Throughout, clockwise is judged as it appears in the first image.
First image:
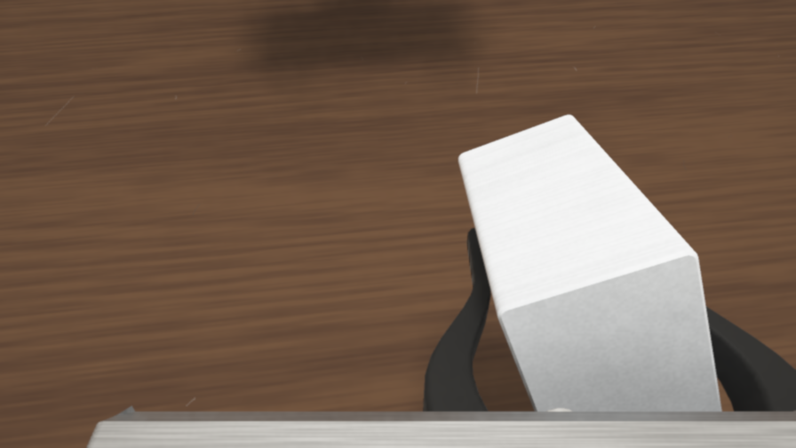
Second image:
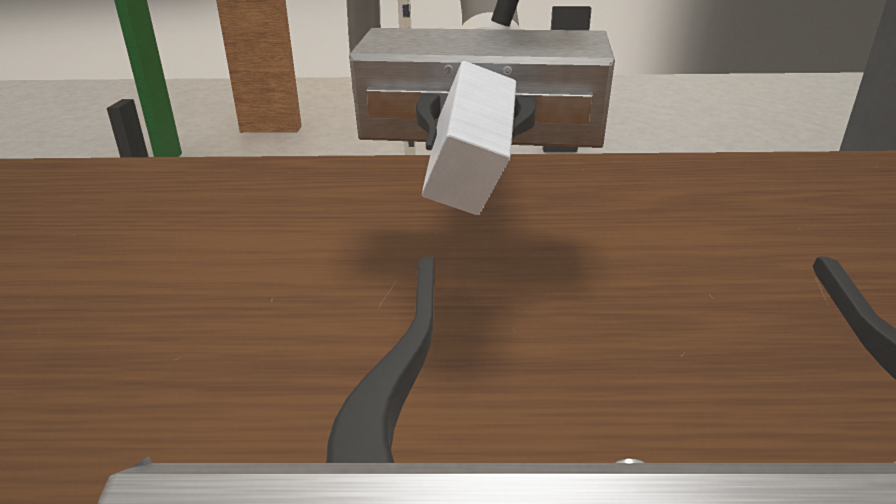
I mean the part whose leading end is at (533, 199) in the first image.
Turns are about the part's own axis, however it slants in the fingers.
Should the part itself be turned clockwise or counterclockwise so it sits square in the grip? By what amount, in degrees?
clockwise, 22°
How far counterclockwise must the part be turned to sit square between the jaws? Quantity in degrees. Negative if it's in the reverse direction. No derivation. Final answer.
-22
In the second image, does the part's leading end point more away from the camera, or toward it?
toward
